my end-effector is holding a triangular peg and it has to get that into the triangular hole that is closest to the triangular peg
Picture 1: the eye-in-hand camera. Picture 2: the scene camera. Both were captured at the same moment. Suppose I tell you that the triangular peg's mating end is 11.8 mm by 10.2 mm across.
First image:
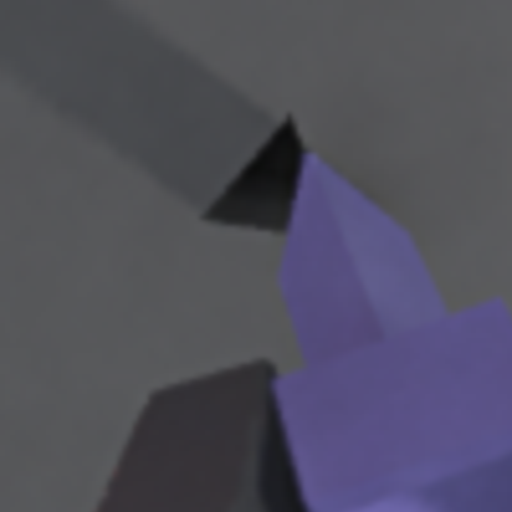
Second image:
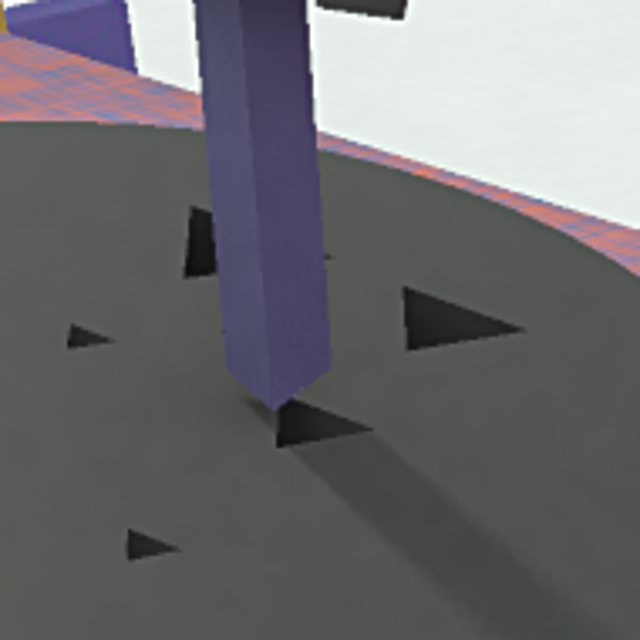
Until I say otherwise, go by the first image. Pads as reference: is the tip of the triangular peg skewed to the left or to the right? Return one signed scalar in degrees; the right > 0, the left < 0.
-10
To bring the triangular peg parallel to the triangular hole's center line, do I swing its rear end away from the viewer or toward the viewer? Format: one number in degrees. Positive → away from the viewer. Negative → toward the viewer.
+3
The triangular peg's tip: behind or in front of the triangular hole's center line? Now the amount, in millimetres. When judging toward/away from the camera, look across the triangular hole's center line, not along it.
Behind, 0.8 mm
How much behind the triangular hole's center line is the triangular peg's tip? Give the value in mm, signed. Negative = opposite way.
+0.8
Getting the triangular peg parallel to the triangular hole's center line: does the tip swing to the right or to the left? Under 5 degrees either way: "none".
Right
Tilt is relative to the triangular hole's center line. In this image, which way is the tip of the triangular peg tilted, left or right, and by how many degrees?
Left, 9 degrees
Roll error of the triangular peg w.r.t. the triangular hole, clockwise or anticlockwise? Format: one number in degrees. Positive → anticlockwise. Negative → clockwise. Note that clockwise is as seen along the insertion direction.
+27
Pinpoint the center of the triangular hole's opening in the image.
[277, 192]
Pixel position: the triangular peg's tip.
[331, 219]
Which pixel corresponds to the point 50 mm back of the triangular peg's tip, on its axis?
[426, 452]
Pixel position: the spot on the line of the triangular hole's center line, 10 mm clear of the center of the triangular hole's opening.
[270, 233]
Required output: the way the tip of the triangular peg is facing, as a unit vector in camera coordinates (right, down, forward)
[-0.22, -0.22, 0.95]
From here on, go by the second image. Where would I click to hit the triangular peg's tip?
[277, 384]
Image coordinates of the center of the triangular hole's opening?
[310, 423]
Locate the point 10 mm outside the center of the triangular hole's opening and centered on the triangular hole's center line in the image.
[319, 344]
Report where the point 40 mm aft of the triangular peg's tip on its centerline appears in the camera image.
[249, 41]
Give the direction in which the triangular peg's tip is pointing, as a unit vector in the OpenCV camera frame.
[-0.02, 0.86, 0.51]
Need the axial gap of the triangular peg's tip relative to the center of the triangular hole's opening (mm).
2.9 mm
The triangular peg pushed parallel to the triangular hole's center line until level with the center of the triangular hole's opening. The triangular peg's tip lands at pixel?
[275, 406]
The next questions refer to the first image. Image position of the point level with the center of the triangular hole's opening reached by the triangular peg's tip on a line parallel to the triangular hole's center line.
[332, 208]
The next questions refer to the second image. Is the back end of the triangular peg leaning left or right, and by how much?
Left, 10°
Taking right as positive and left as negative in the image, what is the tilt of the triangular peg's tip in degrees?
10°
